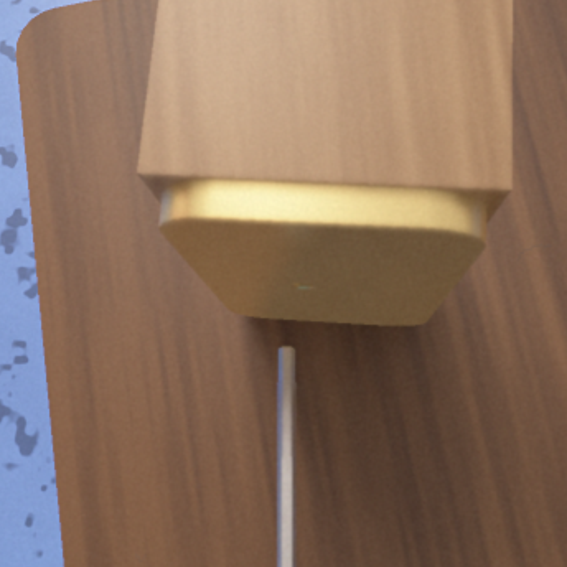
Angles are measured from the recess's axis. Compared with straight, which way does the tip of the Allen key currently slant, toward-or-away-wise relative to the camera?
Away from the camera

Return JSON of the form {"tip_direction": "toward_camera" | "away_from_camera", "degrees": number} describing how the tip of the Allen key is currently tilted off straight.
{"tip_direction": "away_from_camera", "degrees": 7}

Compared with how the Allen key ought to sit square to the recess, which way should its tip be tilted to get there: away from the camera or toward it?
Toward it

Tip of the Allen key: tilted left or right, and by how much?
Left by 4°

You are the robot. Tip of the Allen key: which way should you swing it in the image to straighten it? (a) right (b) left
a

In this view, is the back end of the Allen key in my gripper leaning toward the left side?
No

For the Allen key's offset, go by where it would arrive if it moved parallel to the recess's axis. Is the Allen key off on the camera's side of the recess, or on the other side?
the other side

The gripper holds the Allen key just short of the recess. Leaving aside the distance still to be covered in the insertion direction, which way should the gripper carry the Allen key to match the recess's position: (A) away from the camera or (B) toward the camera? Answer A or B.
B

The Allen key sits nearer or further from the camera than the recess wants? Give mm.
Further, 3 mm.

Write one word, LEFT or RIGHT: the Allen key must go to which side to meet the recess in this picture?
RIGHT

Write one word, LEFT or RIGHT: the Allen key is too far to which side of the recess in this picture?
LEFT
